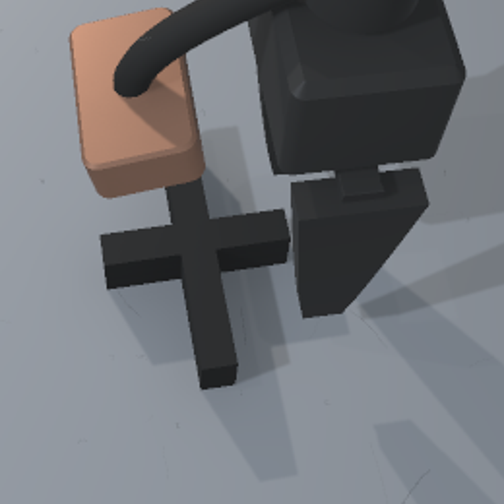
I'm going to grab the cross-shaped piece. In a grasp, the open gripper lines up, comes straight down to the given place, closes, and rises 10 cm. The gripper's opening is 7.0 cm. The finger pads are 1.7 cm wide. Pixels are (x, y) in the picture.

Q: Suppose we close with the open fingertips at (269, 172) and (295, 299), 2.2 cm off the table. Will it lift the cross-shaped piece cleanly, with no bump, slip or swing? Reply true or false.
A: true
